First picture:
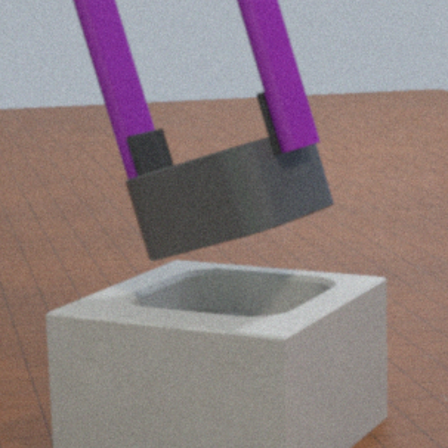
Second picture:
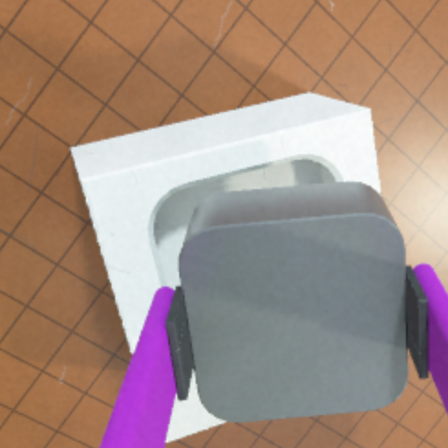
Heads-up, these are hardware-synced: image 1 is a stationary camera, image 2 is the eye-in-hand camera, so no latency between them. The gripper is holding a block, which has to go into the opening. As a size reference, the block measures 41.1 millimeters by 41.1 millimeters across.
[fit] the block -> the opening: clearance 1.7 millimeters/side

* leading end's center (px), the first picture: (243, 232)
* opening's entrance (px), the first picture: (232, 290)
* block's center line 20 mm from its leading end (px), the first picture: (221, 160)
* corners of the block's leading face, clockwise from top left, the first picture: (140, 264), (222, 234), (342, 202), (266, 231)
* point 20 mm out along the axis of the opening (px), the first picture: (230, 217)
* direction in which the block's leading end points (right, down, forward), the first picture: [0.29, 0.96, 0.07]
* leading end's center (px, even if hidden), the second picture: (293, 278)
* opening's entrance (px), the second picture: (261, 266)
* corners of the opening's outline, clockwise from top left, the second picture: (144, 200), (335, 151), (360, 322), (191, 377)
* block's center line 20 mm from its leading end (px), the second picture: (297, 319)
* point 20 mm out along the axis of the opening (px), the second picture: (289, 296)
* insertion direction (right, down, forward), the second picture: [-0.34, -0.32, 0.88]
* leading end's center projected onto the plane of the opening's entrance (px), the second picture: (271, 257)
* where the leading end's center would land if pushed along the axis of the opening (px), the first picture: (244, 290)
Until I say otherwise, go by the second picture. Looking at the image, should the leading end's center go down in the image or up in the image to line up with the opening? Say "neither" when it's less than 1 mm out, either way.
down
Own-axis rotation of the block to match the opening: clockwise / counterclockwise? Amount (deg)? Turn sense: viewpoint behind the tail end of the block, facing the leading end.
counterclockwise, 5°
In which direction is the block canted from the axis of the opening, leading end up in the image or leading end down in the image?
up
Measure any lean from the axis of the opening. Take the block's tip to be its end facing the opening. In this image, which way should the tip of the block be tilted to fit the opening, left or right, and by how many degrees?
Left, 17 degrees
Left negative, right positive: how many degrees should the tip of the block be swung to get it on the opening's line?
-17°
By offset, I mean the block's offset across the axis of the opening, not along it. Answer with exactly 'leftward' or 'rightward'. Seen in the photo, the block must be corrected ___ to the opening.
leftward
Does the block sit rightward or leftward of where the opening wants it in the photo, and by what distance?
Rightward, 2.5 mm
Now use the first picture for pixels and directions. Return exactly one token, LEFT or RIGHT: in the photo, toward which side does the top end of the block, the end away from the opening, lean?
LEFT
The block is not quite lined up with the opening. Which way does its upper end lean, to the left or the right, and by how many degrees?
To the left, 15°
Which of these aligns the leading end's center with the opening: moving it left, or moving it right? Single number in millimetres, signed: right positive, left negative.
-3.2
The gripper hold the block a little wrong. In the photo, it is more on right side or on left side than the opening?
Right side
